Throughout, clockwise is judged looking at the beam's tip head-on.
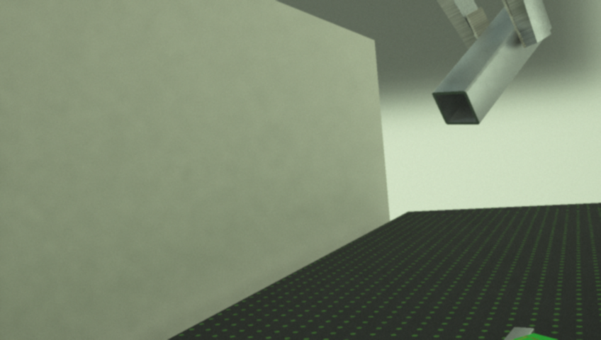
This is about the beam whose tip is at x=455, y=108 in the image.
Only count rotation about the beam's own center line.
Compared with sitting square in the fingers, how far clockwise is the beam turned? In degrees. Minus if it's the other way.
15
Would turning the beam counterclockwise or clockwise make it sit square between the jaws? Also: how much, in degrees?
Counterclockwise, 15°
